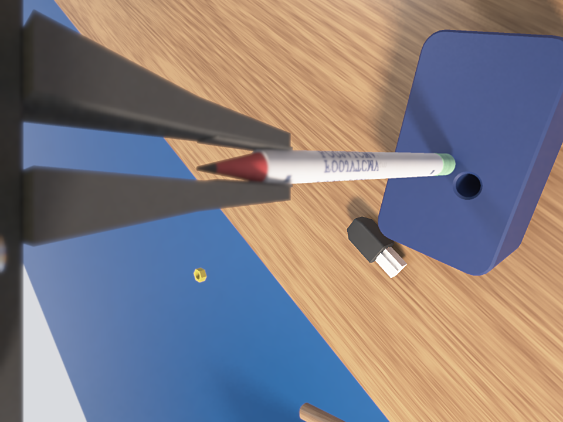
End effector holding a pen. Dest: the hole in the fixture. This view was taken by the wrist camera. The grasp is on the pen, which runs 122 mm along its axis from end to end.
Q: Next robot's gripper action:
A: Tilt the pen's rear end 4 degrees toward the bottom of the picture and 3 degrees nearer to the camera, pivoting on its leading end. Shift the pen 11.2 mm toward the bottom of the picture and 5.6 mm nearer to the camera. Then guide it straight in.
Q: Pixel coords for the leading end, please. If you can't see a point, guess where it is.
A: (445, 164)
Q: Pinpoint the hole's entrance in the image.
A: (467, 185)
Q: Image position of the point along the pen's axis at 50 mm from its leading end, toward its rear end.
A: (379, 165)
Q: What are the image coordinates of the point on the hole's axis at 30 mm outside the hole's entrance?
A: (438, 194)
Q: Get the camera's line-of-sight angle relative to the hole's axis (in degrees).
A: 20 degrees
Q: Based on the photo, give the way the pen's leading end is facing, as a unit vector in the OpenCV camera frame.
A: [0.75, -0.09, 0.66]
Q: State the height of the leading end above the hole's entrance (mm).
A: 3.1 mm
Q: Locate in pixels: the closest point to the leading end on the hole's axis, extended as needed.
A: (464, 186)
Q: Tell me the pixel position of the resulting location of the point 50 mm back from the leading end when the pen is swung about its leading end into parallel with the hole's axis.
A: (388, 174)
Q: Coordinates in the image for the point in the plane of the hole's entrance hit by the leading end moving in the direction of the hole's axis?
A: (448, 163)
